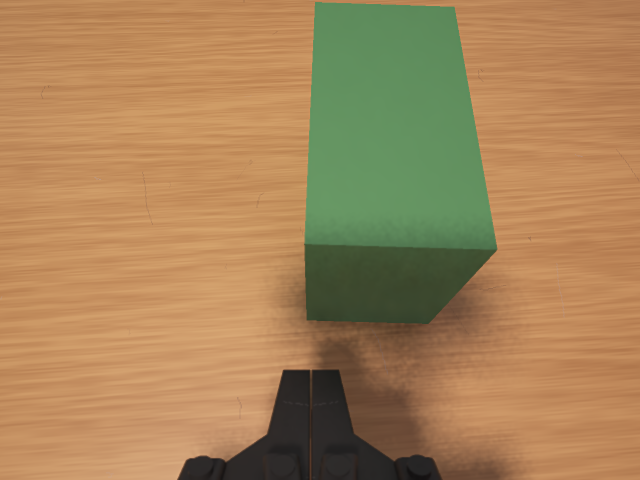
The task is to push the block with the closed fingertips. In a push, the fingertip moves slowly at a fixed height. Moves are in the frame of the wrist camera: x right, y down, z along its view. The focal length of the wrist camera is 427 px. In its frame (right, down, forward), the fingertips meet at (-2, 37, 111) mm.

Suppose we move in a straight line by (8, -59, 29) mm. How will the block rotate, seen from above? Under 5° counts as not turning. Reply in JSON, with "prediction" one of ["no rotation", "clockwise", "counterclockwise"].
{"prediction": "clockwise"}
